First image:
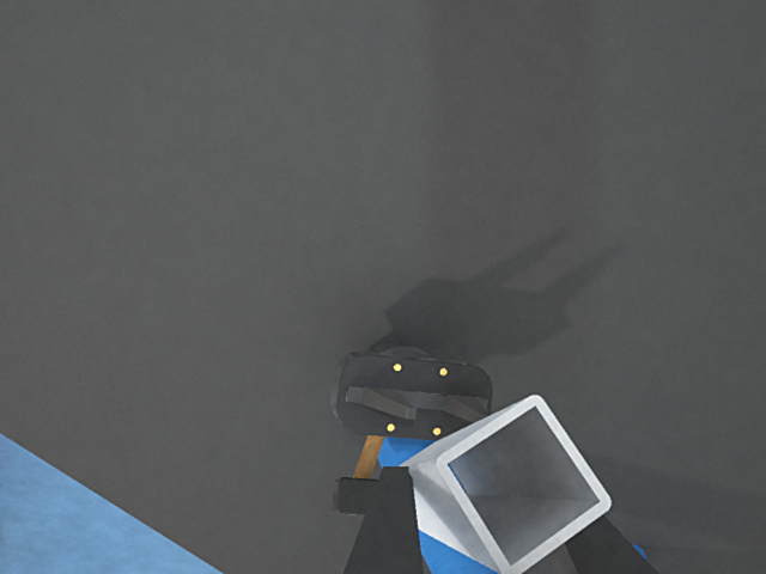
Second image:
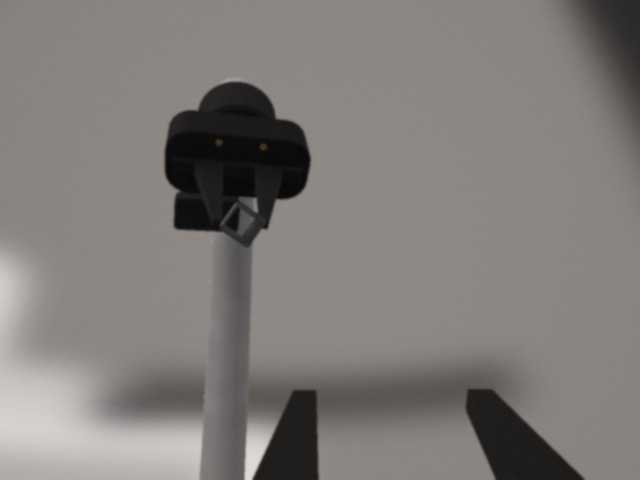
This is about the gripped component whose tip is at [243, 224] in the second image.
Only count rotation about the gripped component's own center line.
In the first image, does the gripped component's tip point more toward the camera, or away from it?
Away

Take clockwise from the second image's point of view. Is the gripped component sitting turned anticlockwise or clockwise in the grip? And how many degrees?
Clockwise, 32 degrees

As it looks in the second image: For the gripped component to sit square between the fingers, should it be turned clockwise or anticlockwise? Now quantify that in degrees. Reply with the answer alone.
Anticlockwise, 32 degrees
